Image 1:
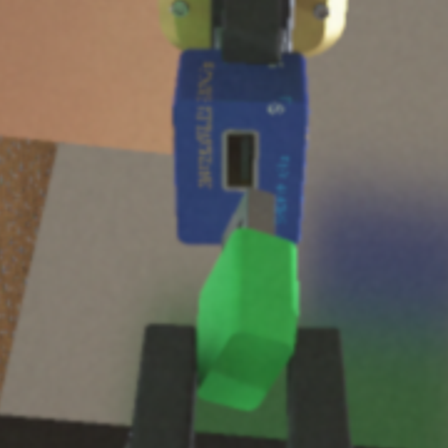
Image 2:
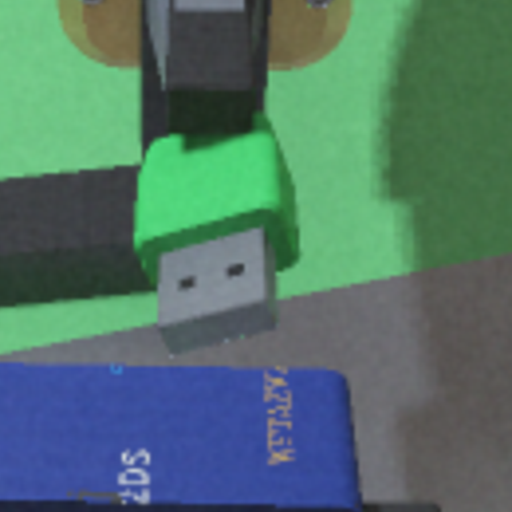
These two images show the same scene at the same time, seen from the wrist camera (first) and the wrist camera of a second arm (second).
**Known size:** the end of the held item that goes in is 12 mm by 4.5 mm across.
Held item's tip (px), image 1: (247, 215)
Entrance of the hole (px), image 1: (240, 161)
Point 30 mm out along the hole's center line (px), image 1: (236, 287)
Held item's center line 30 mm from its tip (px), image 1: (244, 367)
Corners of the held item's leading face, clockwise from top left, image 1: (248, 185), (275, 193), (247, 244), (221, 237)
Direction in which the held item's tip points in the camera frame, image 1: [0.02, -0.59, 0.80]
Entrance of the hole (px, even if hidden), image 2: (203, 453)
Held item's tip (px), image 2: (218, 328)
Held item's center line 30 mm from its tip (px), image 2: (216, 159)
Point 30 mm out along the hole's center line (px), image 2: (203, 251)
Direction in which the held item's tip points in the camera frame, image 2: [-0.03, 0.60, -0.80]
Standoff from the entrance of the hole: 16 mm
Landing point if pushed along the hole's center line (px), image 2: (219, 442)
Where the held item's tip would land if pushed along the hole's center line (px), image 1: (249, 154)

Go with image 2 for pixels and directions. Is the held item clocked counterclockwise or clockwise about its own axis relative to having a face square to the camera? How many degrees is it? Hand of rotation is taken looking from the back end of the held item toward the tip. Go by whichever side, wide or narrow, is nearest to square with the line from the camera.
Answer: Clockwise, 19 degrees

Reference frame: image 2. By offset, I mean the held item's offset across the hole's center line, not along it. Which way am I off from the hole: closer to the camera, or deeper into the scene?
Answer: Closer to the camera.

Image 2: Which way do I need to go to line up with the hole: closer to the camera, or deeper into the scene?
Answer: Deeper into the scene.

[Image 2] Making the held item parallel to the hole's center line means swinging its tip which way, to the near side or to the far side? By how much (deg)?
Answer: 0 degrees

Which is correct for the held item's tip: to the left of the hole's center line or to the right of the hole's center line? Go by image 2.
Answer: Right

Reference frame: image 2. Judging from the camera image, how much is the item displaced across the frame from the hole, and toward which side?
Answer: 2 mm toward the right

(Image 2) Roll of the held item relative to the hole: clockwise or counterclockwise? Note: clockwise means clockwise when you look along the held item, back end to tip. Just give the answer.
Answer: Clockwise

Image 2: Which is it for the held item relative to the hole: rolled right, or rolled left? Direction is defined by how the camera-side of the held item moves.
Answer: Left

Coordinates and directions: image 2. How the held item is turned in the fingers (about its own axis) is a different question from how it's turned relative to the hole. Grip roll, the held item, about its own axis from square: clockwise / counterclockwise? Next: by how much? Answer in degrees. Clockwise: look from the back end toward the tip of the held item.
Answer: Clockwise, 21 degrees
